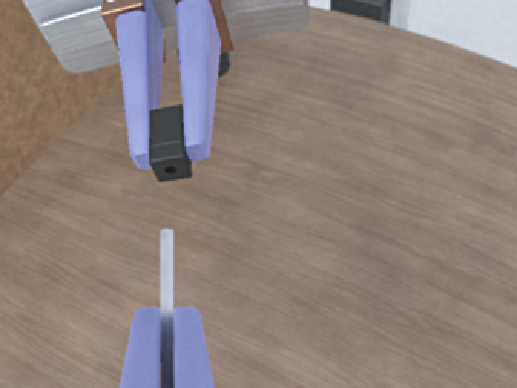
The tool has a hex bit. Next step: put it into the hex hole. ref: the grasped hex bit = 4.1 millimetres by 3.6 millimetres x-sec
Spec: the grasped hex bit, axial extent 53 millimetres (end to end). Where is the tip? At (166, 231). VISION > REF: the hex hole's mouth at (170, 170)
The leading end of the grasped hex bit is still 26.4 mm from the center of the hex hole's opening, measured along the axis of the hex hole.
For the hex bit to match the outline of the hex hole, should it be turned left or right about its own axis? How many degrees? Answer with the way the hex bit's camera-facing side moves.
Hard to tell from this view: probably between 44° left and 2° right. I'd look again from closer, or from another side.

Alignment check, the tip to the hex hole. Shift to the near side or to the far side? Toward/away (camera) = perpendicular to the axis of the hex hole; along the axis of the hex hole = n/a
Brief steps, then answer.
Tip at (166, 231), hex hole at (170, 170)
Gap along the axis ≈ 26.4 mm
Pushed straight in, it lands at (166, 160)
Its miss has a component of 9.7 px to the near side
Scale that way ≈ 1.94 px/mm
Offset = 9.7 / 1.94 = 5.0 mm
So: Far side

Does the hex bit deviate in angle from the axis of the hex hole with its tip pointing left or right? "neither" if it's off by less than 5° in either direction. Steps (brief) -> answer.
Tip at (166, 231)
30 mm back along its center line: (167, 327)
If it were straight, that would be at (166, 327)
The difference has a component of 0.6 px right
At about 3.78 px/mm, that's 0.6 / 3.78 = 0.2 mm
Its back end leans asin(0.2 / 30) = 0° that way
So: neither

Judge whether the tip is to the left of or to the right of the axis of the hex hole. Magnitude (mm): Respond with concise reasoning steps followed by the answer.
Tip at (166, 231), hex hole at (170, 170)
Gap along the axis ≈ 26.4 mm
Pushed straight in, it lands at (166, 160)
Its miss has a component of 4.0 px left
Scale that way ≈ 3.15 px/mm
Offset = 4.0 / 3.15 = 1.3 mm
So: Left, 1.3 mm
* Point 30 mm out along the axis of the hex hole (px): (171, 250)
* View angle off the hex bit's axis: 58°
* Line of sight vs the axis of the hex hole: 52°
